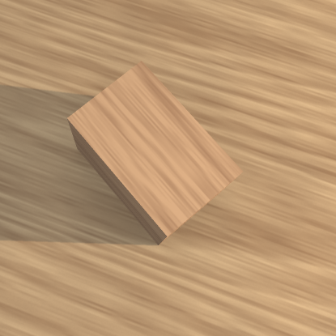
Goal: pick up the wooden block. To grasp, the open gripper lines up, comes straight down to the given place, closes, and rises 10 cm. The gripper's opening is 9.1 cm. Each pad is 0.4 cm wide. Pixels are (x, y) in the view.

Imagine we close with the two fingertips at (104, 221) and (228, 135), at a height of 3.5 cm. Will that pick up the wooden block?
Yes
